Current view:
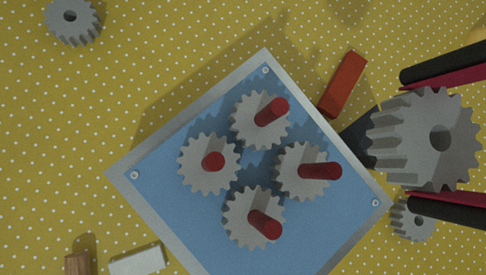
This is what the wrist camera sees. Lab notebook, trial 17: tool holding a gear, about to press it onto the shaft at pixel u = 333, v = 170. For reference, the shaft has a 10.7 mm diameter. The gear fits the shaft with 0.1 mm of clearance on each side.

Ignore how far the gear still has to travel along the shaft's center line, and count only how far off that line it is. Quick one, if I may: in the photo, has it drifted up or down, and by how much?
Up, 12 mm
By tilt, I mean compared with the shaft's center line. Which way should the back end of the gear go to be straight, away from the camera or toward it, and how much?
Toward the camera, 3 degrees.
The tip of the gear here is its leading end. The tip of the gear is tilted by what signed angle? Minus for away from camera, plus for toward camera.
+3°
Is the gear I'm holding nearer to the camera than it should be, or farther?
It's farther than it should be.
